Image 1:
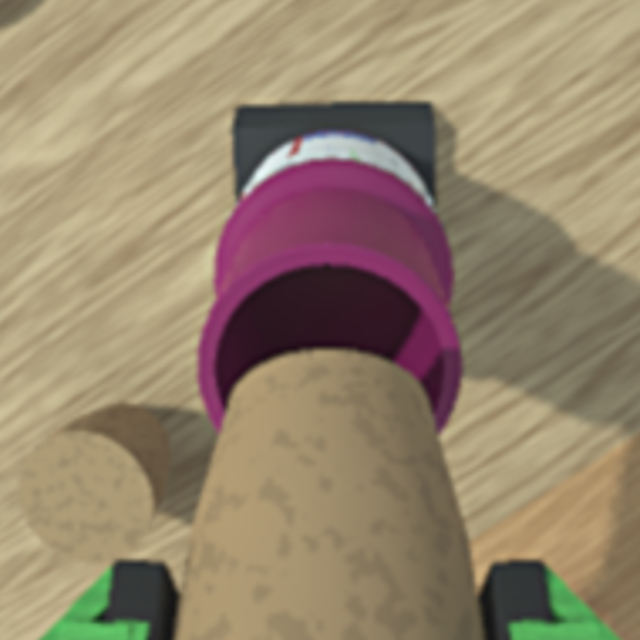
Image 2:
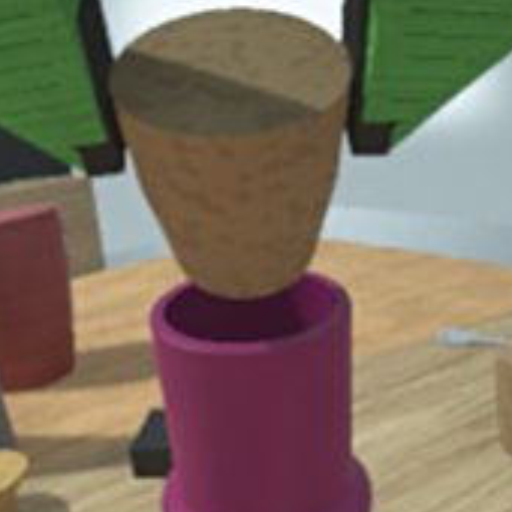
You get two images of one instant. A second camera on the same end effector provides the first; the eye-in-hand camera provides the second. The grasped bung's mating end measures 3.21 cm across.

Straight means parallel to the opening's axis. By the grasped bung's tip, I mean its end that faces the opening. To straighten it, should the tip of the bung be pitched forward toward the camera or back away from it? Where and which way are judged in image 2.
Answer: The tip should be pitched forward toward the camera.
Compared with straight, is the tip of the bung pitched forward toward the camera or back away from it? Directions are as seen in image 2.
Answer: The tip is pitched back away from the camera.
